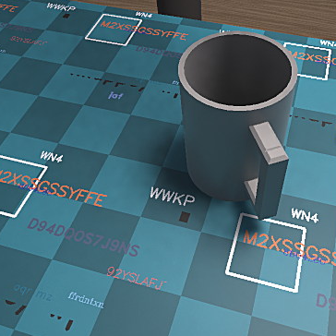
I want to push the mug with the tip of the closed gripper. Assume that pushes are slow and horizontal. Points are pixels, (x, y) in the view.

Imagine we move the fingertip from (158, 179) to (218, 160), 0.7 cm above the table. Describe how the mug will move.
It slides, and turns clockwise by about 20° (seen from above).
